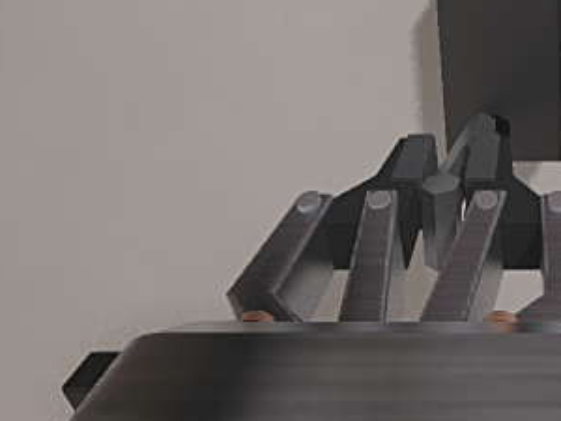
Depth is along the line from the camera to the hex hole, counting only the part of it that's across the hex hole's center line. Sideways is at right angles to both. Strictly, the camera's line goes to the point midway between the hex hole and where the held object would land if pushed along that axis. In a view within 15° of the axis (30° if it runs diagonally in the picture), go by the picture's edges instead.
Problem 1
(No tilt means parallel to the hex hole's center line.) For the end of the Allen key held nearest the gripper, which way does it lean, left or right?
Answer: left
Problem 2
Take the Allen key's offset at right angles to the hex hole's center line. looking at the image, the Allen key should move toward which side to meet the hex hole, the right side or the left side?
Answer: the right side
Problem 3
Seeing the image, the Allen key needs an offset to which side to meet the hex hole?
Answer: The right
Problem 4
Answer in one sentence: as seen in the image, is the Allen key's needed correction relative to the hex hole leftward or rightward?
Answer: Its needed correction is rightward.
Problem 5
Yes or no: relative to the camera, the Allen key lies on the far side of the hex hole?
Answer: No
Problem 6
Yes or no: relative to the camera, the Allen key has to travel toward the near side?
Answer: No
